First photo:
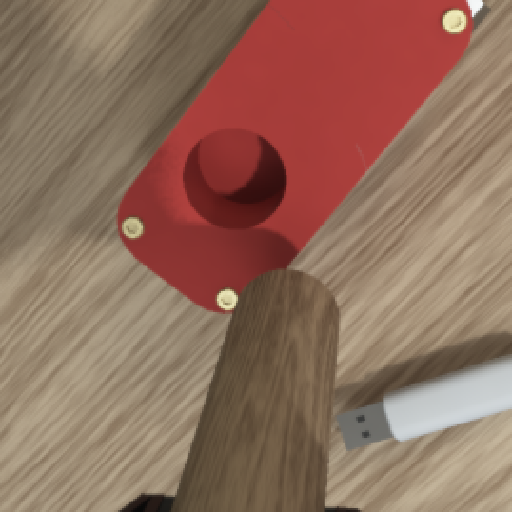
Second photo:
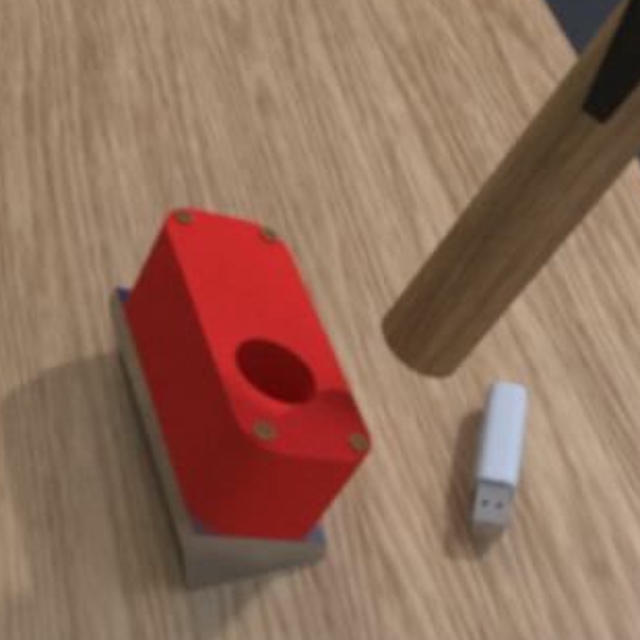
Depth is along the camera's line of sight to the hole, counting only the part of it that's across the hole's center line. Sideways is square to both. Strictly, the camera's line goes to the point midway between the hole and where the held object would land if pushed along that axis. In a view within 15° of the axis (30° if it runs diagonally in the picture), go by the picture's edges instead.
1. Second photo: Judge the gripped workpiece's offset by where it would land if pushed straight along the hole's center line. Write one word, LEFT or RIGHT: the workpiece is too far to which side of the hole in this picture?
RIGHT
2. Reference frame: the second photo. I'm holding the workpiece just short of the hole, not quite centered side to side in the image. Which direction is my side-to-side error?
Rightward.
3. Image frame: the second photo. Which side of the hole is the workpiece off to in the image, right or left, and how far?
Right, 23.3 mm
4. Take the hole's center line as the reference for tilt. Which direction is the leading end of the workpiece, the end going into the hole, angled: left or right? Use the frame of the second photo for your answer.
left
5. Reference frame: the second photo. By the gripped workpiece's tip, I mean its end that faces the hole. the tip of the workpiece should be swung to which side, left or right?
right
